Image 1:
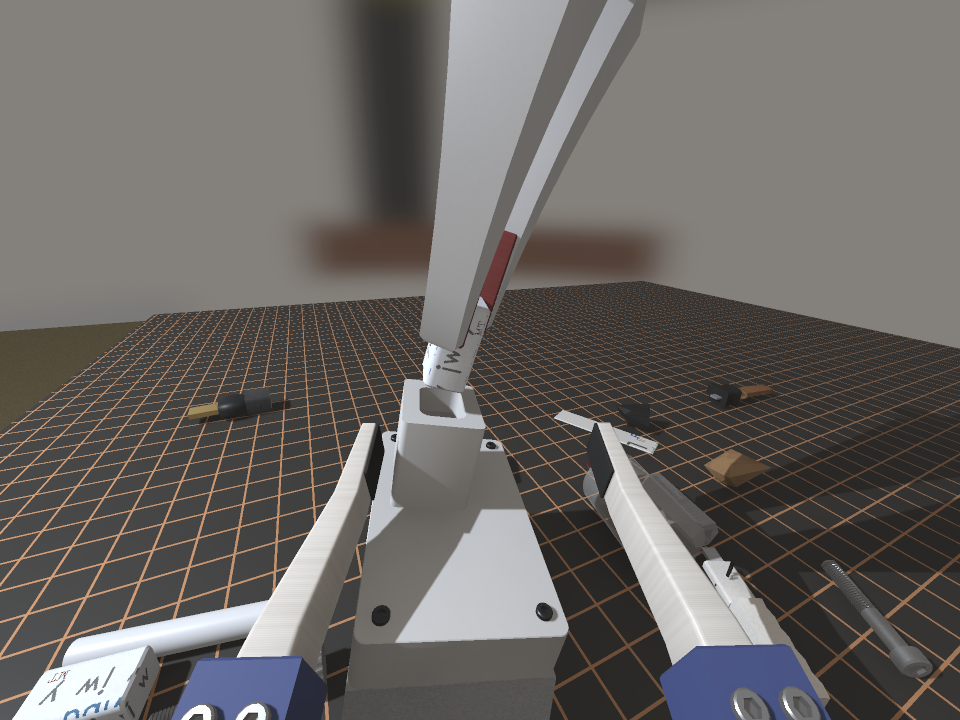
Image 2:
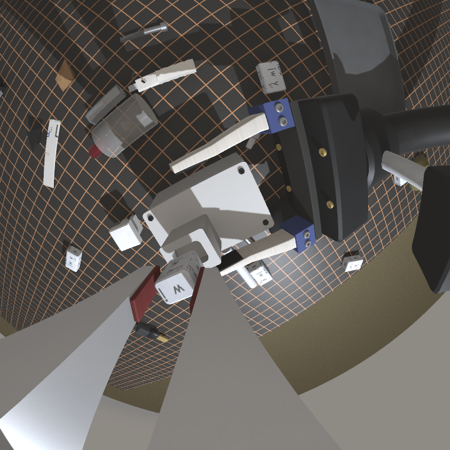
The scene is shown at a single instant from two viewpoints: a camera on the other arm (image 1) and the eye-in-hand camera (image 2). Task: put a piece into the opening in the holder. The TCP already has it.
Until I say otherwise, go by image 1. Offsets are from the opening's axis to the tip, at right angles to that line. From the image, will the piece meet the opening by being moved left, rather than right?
No
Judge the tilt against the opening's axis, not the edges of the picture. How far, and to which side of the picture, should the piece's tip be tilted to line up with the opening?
6.4° to the right
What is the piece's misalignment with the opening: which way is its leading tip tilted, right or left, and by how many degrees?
Left, 6.4 degrees
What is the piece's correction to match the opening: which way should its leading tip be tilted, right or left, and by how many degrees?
Right, 6.4 degrees
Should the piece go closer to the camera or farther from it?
Closer
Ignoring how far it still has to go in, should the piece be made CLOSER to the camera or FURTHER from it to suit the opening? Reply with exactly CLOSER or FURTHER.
CLOSER
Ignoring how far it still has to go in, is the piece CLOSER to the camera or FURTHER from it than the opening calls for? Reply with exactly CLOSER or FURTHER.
FURTHER
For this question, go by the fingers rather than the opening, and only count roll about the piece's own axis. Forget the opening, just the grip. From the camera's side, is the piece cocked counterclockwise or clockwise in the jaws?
counterclockwise
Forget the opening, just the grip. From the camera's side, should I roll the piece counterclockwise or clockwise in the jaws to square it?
clockwise
